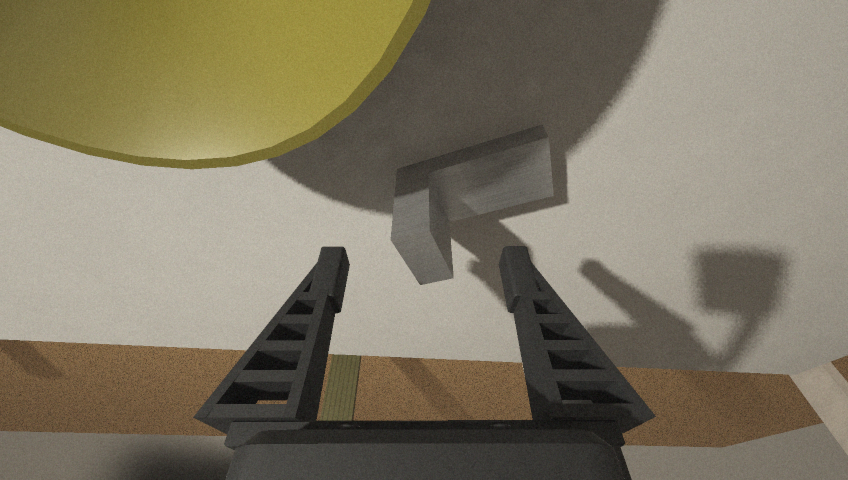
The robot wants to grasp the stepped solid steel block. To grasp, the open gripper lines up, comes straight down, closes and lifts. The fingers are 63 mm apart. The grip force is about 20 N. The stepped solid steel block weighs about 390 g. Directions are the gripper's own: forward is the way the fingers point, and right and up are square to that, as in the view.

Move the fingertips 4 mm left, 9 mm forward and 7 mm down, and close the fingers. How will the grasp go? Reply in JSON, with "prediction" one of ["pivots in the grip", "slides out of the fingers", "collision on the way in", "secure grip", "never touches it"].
{"prediction": "secure grip"}

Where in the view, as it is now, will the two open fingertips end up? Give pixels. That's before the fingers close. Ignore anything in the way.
[345, 249] and [486, 249]

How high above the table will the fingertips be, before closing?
44 mm
